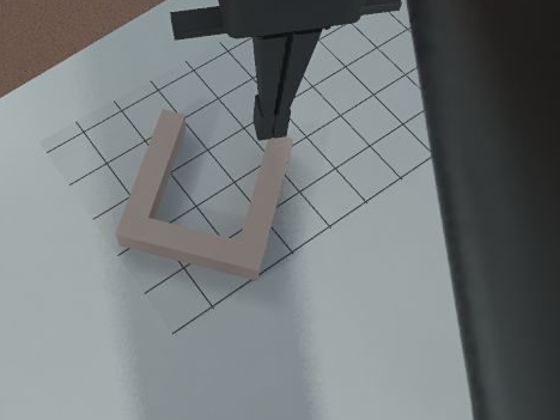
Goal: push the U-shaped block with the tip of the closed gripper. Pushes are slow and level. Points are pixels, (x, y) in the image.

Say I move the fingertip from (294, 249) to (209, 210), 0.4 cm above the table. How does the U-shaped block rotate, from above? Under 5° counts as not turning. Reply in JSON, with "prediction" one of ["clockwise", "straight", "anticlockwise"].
{"prediction": "straight"}
